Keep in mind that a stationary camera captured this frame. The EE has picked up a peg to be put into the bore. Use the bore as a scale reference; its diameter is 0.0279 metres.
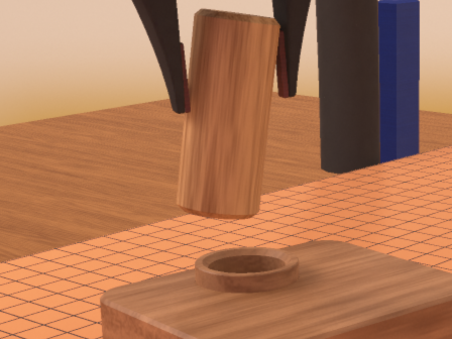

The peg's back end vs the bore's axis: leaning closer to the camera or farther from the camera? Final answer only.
Farther

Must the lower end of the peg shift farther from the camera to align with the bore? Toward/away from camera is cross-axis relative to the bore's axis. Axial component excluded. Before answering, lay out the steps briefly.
Leading end at (217, 212), bore at (246, 260)
Gap along the axis ≈ 24.7 mm
Pushed straight in, it lands at (220, 283)
Its miss has a component of 21.9 px closer to the camera
Scale that way ≈ 0.82 px/mm
Offset = 21.9 / 0.82 = 26.7 mm
Answer: Yes

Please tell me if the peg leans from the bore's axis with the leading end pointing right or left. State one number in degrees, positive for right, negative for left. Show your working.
Leading end at (217, 212)
50 mm back along its center line: (233, 60)
If it were straight, that would be at (210, 59)
The difference has a component of 22.5 px right
At about 3.14 px/mm, that's 22.5 / 3.14 = 7.2 mm
Its back end leans asin(7.2 / 50) = 8° that way, so its leading end points left
Answer: -8

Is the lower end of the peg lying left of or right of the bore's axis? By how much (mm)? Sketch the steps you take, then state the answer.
Leading end at (217, 212), bore at (246, 260)
Gap along the axis ≈ 24.7 mm
Pushed straight in, it lands at (220, 283)
Its miss has a component of 27.5 px left
Scale that way ≈ 2.9 px/mm
Offset = 27.5 / 2.9 = 9.5 mm
Answer: 9.5 mm left
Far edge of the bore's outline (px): (246, 250)
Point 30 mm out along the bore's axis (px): (243, 178)
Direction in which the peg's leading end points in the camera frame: [-0.13, 0.97, 0.21]
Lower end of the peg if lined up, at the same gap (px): (244, 193)
